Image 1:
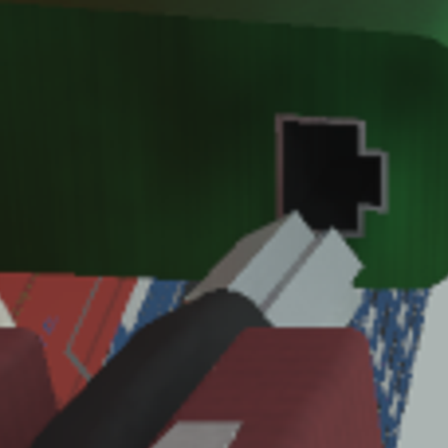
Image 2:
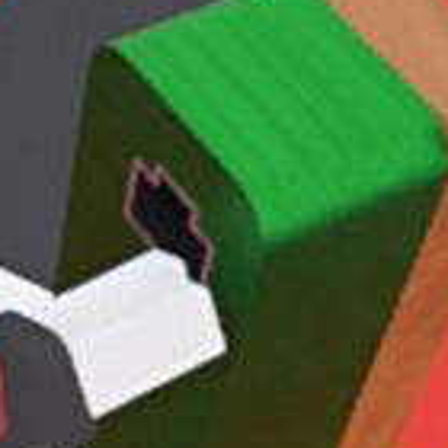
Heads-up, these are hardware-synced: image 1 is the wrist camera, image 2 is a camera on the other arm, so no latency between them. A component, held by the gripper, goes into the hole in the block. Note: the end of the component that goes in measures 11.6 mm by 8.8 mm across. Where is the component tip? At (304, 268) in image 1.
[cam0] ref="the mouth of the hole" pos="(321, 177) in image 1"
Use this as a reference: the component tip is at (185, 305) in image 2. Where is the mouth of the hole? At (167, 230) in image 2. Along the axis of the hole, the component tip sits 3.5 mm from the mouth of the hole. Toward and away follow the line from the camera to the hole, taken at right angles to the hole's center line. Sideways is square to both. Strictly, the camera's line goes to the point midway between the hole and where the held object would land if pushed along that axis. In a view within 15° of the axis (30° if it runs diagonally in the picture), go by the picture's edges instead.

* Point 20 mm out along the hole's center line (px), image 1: (245, 291)
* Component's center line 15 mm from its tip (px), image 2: (53, 371)
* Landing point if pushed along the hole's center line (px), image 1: (315, 249)

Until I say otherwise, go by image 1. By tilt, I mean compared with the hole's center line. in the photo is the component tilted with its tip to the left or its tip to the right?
right

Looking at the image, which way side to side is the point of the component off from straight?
Right
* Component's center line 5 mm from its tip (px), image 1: (281, 297)
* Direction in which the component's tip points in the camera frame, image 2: [0.88, -0.42, 0.22]

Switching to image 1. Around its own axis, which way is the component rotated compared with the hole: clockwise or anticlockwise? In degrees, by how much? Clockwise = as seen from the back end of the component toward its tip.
36° anticlockwise

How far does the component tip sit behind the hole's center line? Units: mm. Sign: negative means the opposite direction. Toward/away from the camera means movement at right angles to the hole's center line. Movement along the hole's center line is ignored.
8
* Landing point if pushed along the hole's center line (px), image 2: (215, 292)
